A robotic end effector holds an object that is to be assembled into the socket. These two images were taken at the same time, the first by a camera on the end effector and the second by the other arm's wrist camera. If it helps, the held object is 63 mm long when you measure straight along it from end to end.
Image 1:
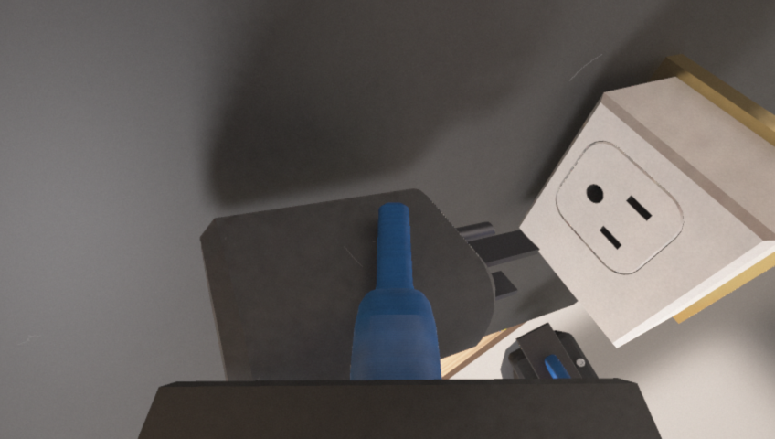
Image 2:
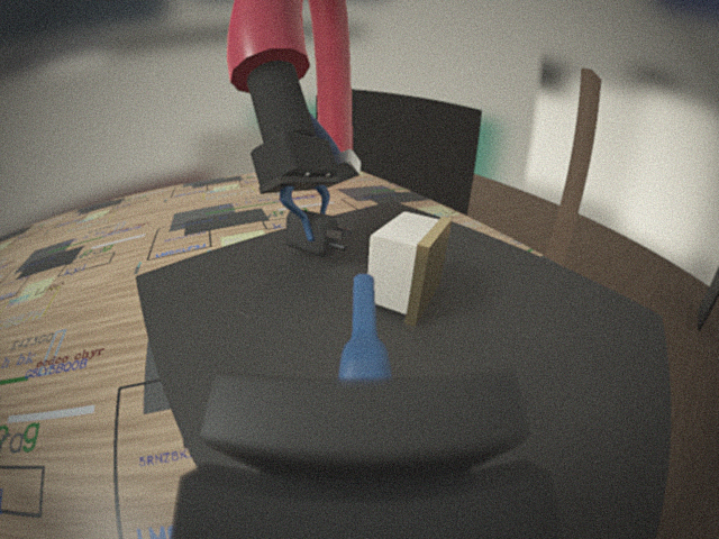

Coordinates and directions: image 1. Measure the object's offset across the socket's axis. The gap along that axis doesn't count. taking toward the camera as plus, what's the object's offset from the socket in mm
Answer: +2.0 mm
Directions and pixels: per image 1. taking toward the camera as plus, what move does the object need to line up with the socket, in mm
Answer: -2.0 mm
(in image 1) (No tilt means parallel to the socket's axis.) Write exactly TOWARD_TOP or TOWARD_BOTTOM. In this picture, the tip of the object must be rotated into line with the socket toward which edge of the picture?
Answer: TOWARD_TOP
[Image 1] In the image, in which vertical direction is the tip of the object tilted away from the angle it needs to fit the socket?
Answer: Down
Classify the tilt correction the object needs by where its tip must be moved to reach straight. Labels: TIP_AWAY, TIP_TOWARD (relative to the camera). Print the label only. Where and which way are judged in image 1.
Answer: TIP_TOWARD
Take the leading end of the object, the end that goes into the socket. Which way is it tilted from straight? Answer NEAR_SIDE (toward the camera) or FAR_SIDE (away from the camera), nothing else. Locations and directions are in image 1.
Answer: FAR_SIDE
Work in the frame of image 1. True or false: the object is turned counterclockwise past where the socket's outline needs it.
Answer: True
